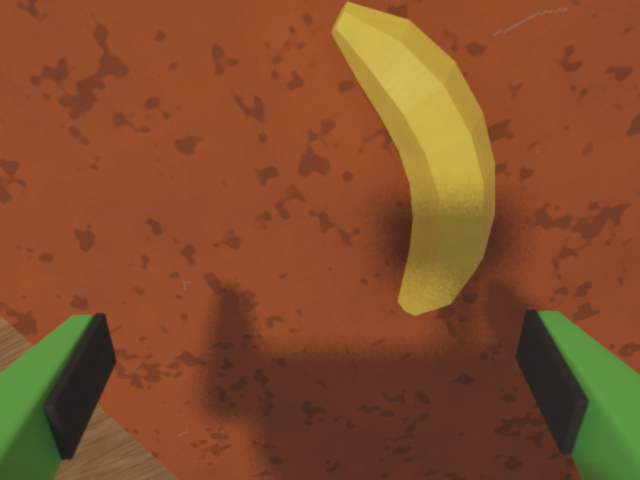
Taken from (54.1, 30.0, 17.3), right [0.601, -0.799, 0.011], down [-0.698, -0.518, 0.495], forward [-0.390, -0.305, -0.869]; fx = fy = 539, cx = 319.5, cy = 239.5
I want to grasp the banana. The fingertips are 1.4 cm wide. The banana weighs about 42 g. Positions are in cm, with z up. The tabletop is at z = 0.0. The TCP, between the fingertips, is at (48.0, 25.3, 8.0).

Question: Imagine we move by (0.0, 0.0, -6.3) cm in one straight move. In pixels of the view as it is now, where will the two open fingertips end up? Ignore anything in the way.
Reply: (175, 208) and (454, 206)

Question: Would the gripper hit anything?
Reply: Yes.
